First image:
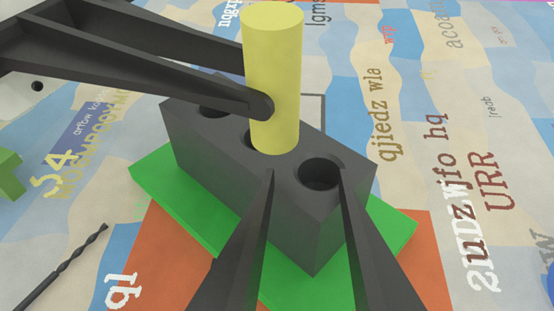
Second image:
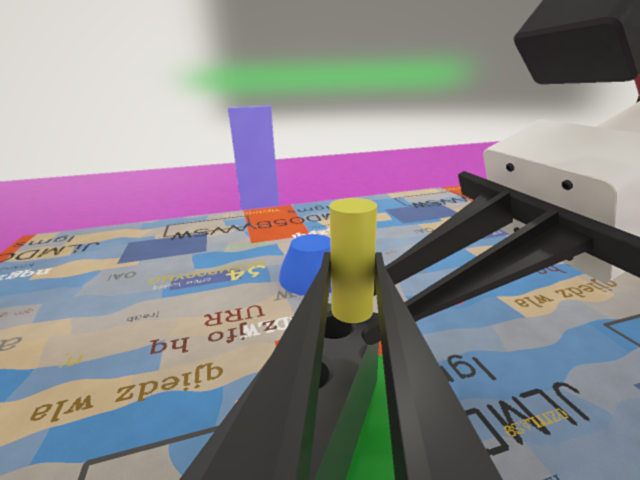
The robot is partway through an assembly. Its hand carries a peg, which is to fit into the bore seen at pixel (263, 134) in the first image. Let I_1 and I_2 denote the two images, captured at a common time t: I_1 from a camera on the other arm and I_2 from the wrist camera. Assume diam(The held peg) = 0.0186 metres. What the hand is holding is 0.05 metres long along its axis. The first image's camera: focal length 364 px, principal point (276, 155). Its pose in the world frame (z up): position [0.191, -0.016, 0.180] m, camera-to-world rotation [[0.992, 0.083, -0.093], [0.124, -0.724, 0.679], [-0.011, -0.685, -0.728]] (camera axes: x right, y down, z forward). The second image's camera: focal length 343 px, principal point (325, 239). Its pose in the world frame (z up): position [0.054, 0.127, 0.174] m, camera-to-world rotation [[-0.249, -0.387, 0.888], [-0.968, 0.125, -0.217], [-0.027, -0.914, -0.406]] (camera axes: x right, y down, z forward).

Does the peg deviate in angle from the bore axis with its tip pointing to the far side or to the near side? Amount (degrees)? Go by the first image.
0 degrees
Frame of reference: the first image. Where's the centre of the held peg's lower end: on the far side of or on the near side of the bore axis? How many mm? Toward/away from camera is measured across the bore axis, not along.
25 mm to the near side
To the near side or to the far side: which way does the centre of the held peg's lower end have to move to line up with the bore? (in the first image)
far side
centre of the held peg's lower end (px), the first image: (274, 137)
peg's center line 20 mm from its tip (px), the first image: (273, 96)
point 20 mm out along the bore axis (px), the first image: (261, 101)
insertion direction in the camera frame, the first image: [0.01, 0.68, 0.73]
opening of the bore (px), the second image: (307, 370)
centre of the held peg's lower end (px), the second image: (352, 310)
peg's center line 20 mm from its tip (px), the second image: (352, 271)
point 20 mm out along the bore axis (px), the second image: (305, 334)
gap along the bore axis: 21 mm
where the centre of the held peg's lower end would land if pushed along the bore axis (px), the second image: (352, 346)
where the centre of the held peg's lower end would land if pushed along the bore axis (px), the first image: (275, 172)
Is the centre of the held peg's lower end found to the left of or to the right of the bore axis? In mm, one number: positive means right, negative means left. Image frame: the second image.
21
